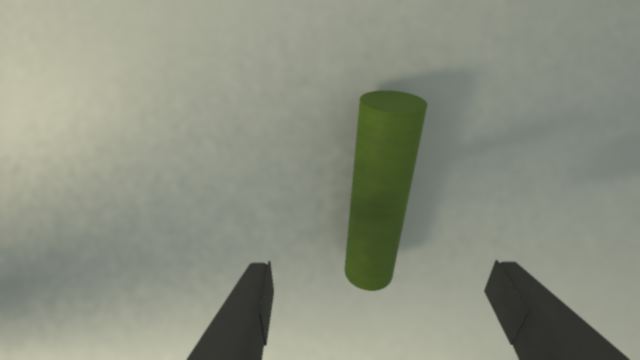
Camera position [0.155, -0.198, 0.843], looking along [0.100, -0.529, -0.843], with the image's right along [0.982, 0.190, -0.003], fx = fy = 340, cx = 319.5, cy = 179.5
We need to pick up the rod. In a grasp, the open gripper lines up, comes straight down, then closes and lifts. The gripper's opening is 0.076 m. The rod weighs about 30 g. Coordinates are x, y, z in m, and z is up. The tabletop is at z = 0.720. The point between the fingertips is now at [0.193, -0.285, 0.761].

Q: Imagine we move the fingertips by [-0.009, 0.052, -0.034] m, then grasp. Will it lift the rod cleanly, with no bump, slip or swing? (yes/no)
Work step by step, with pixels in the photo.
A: Open fingertips: [275, 98] and [490, 97]
Their height above the table: 0.006 m
Way in: clear.
The fingers overlap it by 0.016 m from their tips.
Width at the pads: 0.022 m
Once gripped, the pads press on it head-on.
Weight: about 30 g
Center of mass: [378, 200], 0.039 m horizontally from the middle of where it's gripped
The pads can hold that.
Answer: yes

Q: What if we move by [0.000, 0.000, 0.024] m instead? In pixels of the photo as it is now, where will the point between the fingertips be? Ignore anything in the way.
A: [392, 340]

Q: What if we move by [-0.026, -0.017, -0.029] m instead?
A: [303, 244]

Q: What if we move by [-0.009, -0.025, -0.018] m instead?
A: [337, 281]
